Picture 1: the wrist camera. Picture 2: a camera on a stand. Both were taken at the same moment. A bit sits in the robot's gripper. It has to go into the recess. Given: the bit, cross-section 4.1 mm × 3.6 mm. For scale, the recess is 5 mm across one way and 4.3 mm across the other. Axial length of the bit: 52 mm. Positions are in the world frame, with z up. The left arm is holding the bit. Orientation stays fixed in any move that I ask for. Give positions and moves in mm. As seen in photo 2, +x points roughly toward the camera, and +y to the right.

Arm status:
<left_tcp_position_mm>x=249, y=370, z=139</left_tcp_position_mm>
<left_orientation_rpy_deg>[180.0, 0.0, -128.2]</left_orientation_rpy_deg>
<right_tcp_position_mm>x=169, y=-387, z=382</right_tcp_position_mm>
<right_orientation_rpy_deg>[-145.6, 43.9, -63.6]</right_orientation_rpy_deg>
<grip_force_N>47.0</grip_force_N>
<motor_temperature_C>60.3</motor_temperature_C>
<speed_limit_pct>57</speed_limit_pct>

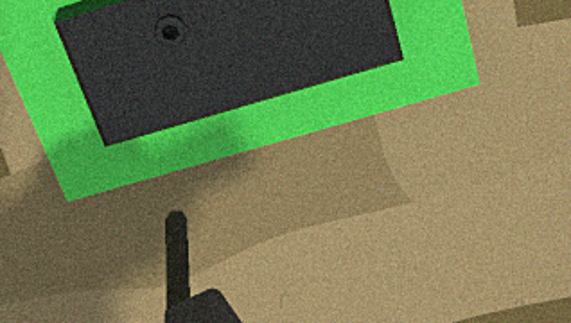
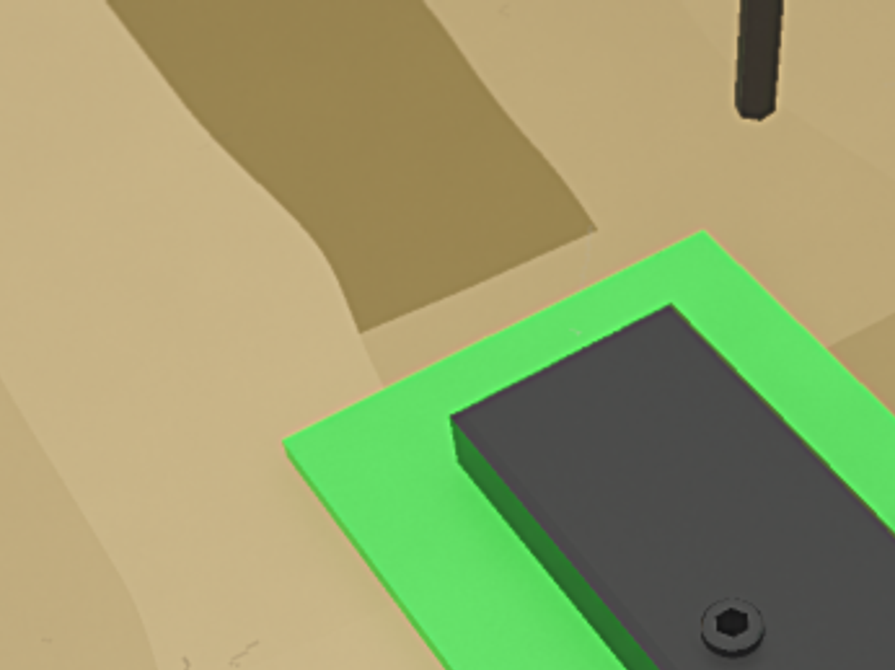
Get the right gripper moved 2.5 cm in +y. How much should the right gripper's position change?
x=0, y=25, z=0
